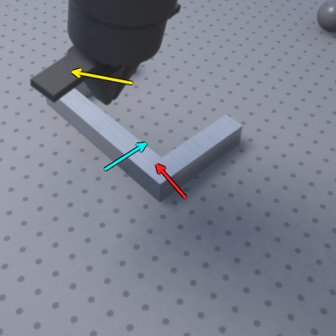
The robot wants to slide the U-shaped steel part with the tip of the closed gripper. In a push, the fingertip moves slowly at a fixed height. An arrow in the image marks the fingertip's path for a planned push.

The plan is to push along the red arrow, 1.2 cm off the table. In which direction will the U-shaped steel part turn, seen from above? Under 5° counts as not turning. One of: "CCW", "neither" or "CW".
neither
